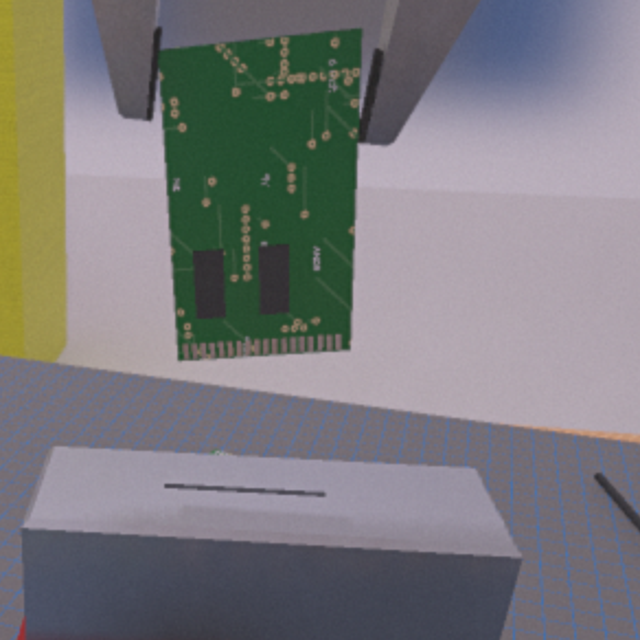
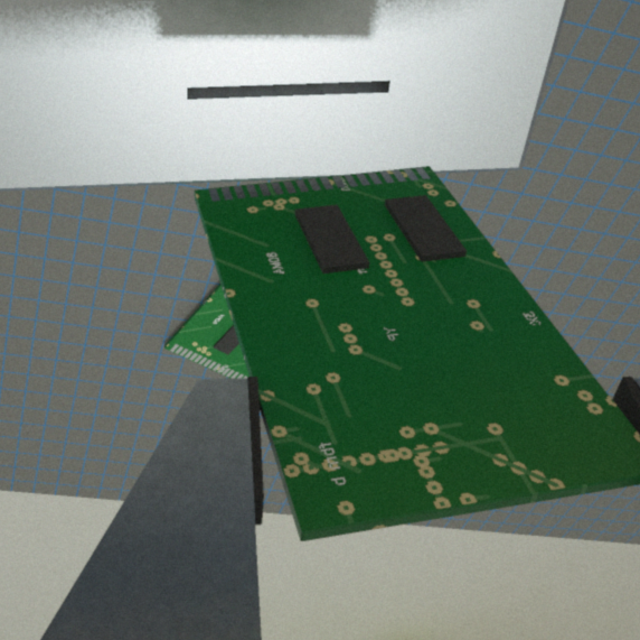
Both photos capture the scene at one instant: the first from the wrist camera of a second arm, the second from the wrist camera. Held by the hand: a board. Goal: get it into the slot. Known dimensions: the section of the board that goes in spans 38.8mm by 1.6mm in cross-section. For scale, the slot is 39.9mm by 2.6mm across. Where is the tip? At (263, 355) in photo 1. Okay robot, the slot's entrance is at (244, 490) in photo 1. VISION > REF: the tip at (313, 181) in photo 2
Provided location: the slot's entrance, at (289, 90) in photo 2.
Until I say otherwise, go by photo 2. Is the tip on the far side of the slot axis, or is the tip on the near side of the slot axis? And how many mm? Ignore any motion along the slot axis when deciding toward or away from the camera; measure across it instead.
2.1 mm to the near side

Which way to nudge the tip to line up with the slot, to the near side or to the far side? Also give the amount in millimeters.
2.1 mm to the far side
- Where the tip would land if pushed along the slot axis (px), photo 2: (283, 81)

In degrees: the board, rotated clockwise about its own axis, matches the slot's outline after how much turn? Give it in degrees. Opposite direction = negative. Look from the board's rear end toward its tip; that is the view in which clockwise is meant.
0
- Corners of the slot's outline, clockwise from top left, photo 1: (164, 483), (324, 492), (325, 496), (164, 488)
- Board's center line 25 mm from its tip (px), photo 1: (261, 243)
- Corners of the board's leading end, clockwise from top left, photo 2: (194, 189), (428, 165), (427, 173), (194, 198)

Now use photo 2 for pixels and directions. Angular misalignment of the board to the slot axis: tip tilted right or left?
Left

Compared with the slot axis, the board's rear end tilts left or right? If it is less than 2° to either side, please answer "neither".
Right

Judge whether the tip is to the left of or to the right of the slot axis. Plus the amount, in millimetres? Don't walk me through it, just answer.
0.5 mm left
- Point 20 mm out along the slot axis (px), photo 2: (305, 142)
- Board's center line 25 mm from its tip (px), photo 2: (364, 274)
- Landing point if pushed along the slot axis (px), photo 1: (249, 493)
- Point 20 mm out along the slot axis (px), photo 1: (251, 415)
